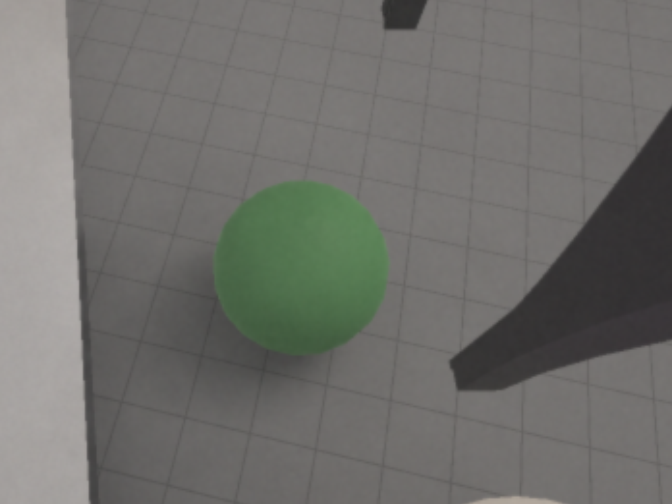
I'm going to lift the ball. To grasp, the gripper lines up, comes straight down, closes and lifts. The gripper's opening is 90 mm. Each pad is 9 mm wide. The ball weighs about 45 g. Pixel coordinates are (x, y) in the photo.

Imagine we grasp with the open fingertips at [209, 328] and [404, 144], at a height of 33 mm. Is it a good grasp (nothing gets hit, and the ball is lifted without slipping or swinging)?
Yes.
